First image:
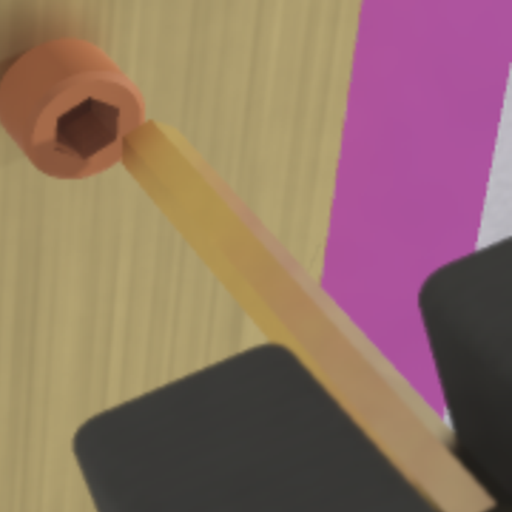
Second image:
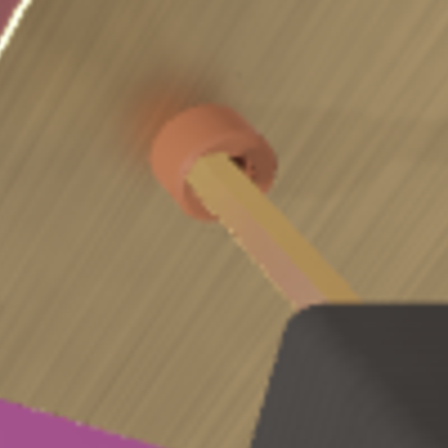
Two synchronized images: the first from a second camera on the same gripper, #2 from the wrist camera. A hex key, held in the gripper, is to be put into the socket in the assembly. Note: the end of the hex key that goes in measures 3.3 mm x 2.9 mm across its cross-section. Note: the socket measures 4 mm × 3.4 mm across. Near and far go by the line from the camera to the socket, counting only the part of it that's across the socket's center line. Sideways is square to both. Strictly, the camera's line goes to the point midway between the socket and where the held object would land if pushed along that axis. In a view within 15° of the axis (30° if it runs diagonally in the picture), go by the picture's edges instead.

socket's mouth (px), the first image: (86, 128)
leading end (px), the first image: (147, 144)
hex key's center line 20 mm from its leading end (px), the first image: (303, 322)
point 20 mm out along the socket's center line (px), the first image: (242, 305)
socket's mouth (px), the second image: (228, 180)
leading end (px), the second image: (209, 172)
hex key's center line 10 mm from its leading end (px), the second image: (274, 245)
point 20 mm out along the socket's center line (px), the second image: (364, 330)
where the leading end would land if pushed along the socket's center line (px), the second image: (199, 161)
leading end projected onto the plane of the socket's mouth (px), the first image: (134, 130)

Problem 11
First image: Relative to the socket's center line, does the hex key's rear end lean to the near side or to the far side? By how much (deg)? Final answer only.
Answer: 1° to the near side

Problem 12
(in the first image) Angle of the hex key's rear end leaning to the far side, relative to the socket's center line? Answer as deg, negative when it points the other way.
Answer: -1

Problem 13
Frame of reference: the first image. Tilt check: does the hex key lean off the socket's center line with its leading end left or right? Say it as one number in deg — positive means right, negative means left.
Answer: +1

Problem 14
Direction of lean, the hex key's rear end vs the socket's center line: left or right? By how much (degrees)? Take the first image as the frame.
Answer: 1° left

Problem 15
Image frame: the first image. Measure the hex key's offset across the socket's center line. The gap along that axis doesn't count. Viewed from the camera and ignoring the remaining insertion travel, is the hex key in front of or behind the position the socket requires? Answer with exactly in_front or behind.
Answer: behind

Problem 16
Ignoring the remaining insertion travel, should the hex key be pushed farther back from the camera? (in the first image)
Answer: No.

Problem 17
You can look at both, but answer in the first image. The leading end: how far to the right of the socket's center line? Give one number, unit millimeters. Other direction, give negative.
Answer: +2
